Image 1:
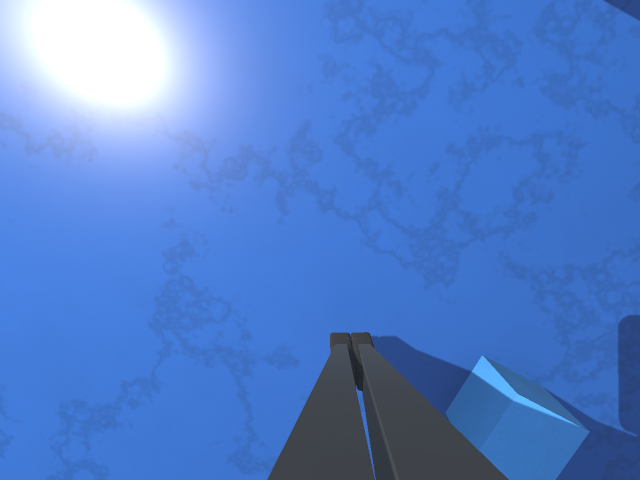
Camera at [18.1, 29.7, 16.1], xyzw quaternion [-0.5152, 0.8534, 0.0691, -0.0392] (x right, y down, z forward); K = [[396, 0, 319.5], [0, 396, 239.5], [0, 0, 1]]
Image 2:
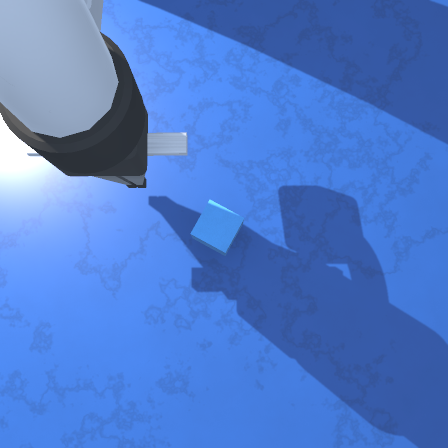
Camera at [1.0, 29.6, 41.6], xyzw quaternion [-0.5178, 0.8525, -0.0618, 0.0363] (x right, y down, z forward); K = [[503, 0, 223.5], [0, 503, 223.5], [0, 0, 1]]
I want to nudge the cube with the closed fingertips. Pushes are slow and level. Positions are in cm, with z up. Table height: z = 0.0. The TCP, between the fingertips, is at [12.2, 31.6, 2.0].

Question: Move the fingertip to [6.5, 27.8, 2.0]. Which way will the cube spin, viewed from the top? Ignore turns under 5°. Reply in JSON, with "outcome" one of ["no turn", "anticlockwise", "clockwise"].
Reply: {"outcome": "no turn"}

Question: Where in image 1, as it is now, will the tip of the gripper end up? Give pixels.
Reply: [503, 421]

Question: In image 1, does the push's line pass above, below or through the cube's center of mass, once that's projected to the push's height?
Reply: Through it

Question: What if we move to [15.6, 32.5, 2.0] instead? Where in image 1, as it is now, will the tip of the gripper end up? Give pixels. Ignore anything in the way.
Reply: [285, 274]
